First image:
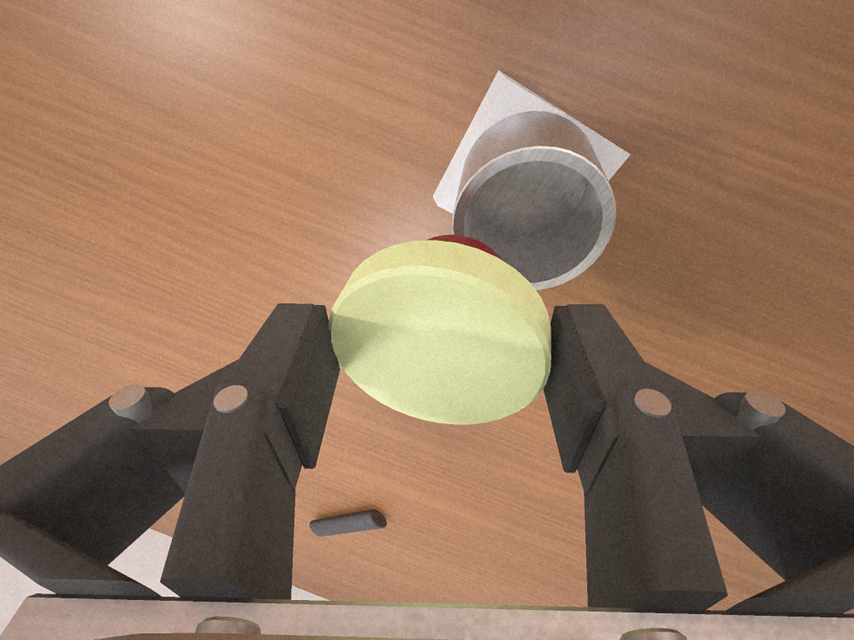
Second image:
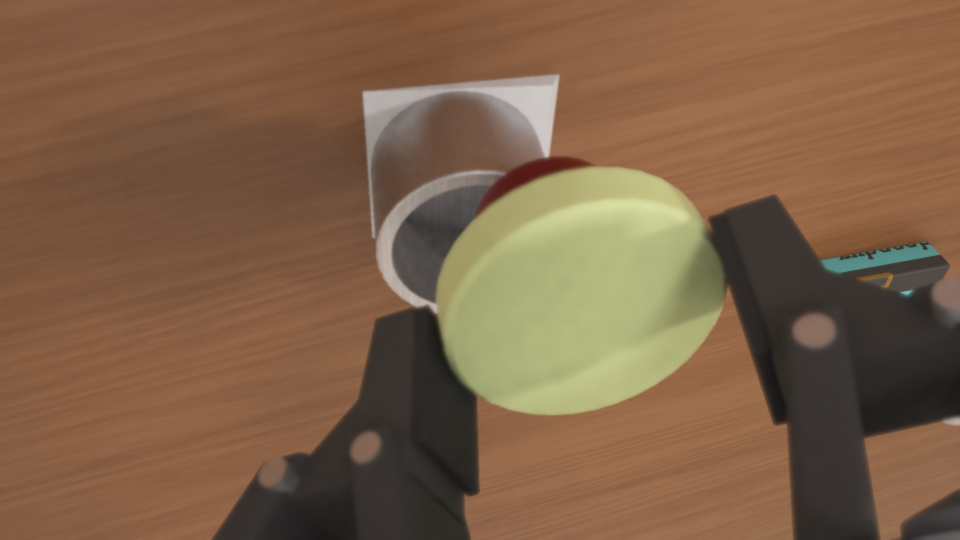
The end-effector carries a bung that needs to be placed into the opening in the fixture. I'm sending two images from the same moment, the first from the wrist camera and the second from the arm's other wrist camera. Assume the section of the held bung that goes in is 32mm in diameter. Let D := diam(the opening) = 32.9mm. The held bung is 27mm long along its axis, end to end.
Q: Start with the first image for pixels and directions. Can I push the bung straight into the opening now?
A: No. Tilt the bung's rear end 3.8 degrees to the right, pivoting on its leading end. Move the bung 17.6 mm to the right and 8.9 mm nearer to the camera. Then push it straight in.
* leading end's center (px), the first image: (455, 281)
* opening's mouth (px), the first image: (530, 228)
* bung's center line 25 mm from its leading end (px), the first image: (435, 356)
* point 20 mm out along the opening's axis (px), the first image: (534, 275)
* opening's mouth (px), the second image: (473, 250)
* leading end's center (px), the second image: (546, 219)
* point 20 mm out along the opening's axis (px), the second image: (488, 323)
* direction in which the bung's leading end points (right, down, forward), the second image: [-0.19, -0.64, 0.74]
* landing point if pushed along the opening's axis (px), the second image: (534, 182)
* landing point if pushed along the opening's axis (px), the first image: (459, 257)
